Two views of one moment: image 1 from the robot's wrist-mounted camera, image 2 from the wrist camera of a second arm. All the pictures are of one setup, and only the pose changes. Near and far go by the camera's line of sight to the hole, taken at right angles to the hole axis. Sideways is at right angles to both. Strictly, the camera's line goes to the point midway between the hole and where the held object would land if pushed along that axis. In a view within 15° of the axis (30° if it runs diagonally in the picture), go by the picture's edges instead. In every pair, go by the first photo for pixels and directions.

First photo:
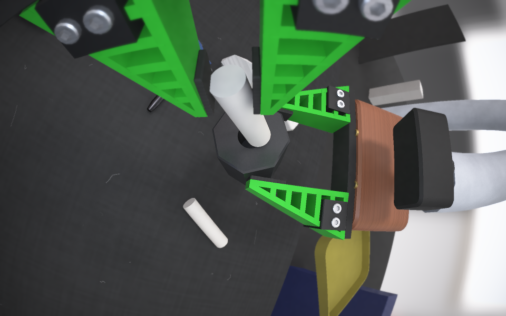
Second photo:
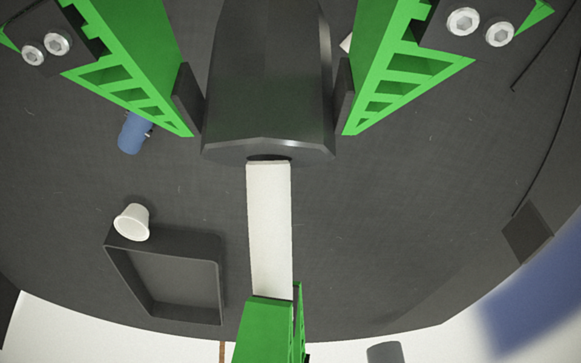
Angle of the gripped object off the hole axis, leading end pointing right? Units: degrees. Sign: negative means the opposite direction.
11.7
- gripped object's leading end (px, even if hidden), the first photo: (258, 135)
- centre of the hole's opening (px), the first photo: (250, 135)
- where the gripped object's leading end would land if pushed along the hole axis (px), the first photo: (258, 136)
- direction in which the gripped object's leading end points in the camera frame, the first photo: [0.22, 0.25, 0.94]

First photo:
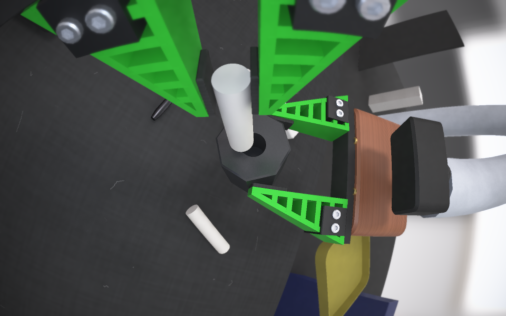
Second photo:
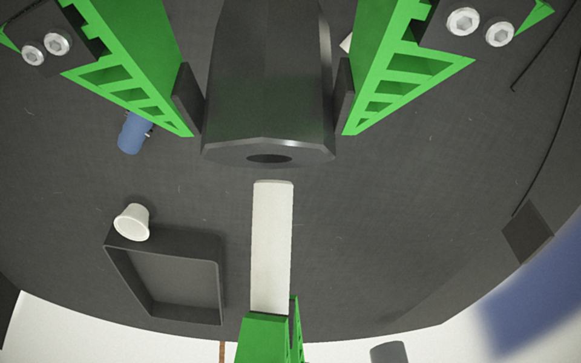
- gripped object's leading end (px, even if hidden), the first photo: (241, 141)
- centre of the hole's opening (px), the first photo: (253, 144)
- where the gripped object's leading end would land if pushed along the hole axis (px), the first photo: (242, 145)
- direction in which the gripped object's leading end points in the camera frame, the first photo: [0.02, 0.31, 0.95]

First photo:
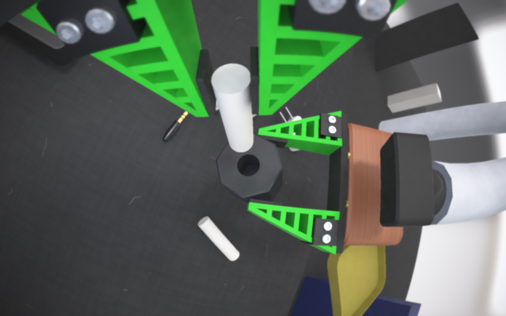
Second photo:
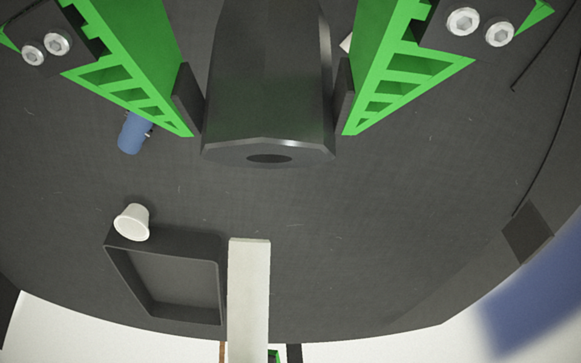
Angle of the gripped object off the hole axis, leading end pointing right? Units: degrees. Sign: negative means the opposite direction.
-5.8
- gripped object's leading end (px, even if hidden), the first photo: (241, 141)
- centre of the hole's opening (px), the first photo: (248, 165)
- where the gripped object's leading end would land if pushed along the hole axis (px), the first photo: (247, 156)
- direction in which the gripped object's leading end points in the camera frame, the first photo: [0.02, 0.32, 0.95]
